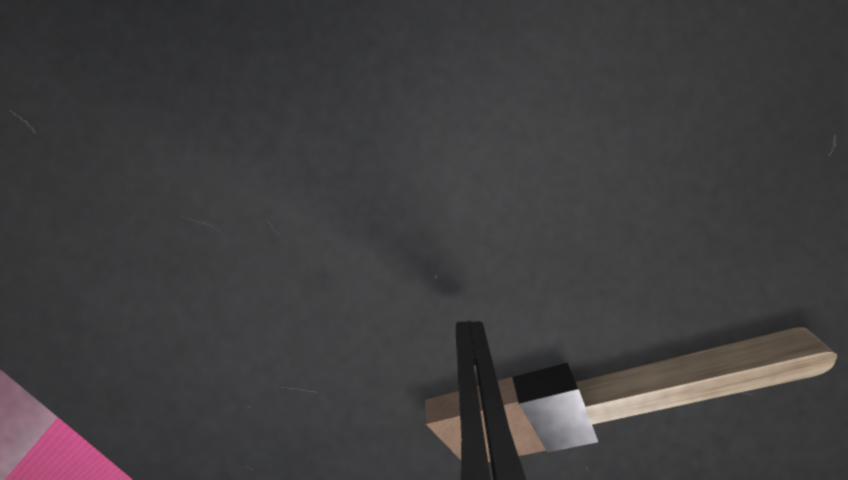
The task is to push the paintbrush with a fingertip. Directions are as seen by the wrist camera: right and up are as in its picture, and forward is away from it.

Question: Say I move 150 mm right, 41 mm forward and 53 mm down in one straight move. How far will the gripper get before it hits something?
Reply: About 91 mm
